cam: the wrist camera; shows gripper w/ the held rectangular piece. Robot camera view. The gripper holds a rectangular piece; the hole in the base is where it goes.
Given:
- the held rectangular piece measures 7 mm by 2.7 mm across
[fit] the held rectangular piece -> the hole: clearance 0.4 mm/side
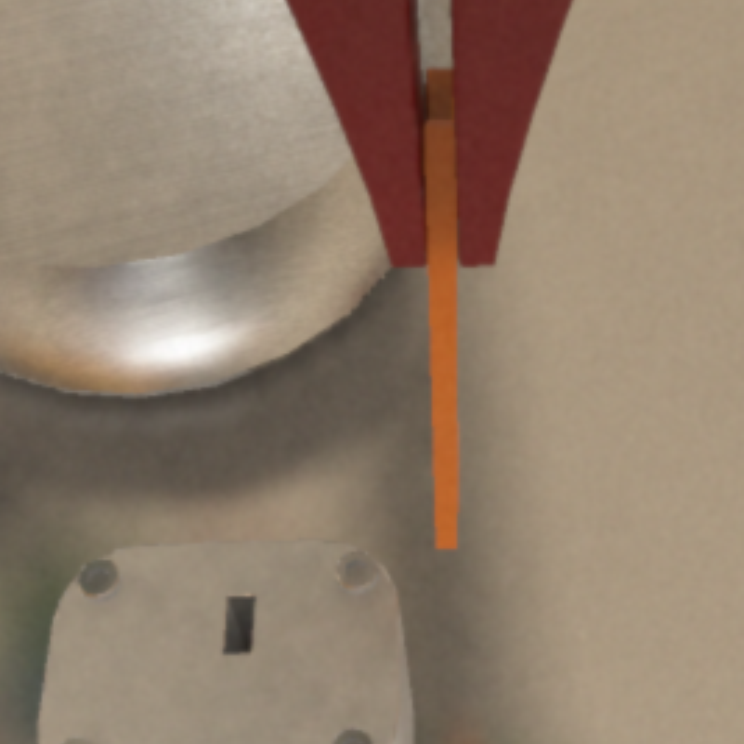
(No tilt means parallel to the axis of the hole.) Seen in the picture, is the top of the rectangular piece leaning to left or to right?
right

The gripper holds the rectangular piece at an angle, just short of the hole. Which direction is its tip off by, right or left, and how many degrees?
Left, 2 degrees

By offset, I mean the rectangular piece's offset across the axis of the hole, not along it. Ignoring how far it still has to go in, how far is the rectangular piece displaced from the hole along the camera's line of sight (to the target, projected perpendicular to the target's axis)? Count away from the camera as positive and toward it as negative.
+6 mm

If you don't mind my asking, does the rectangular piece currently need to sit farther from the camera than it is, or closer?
closer

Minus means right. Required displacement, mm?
28 mm
